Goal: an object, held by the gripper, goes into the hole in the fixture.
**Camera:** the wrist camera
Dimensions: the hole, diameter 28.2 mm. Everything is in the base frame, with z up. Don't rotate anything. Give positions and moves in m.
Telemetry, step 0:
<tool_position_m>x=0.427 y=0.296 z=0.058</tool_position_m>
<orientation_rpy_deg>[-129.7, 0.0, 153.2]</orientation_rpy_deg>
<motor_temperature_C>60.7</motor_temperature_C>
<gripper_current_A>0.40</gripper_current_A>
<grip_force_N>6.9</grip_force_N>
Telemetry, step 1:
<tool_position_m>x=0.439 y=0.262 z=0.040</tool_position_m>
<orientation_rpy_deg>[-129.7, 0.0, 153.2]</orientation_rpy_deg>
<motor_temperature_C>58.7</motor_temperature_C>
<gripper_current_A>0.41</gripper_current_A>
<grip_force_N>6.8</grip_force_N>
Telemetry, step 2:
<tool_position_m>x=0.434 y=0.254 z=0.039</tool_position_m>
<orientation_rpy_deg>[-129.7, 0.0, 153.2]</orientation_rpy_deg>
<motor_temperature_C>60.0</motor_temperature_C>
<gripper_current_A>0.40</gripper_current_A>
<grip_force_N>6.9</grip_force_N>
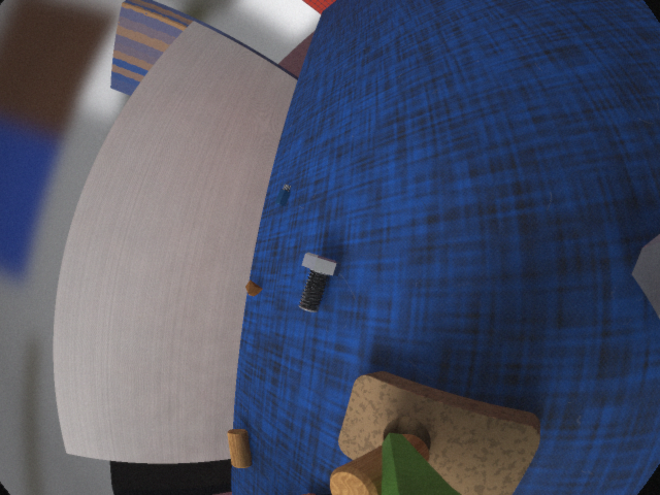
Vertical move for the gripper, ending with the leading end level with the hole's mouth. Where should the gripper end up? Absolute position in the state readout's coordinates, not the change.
x=0.434 y=0.254 z=0.037
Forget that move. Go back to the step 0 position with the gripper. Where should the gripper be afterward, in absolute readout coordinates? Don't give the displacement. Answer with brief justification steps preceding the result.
Now at x=0.434 y=0.254 z=0.039
Move by x=-0.007 y=0.042 z=0.019
x: 0.434 - 0.007 = 0.427
y: 0.254 + 0.042 = 0.296
z: 0.039 + 0.019 = 0.058
Final answer: x=0.427 y=0.296 z=0.058
